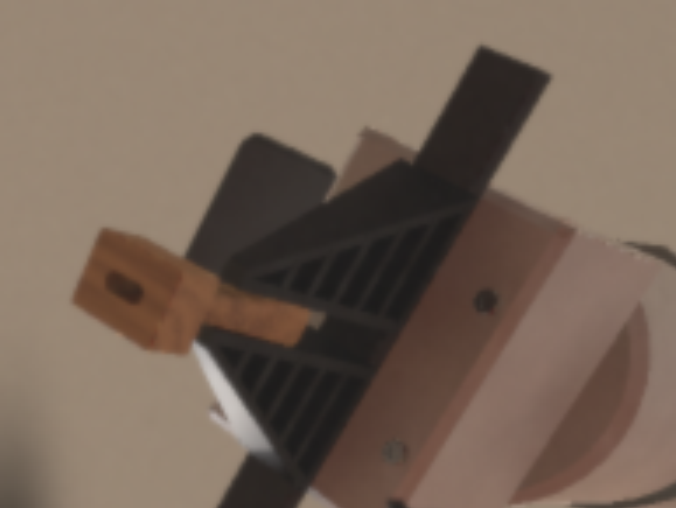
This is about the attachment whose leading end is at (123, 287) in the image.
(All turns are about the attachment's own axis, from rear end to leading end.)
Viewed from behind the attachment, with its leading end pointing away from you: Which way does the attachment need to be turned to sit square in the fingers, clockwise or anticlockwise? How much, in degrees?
anticlockwise, 5 degrees

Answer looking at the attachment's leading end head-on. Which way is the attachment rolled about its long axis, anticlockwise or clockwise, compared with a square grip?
anticlockwise
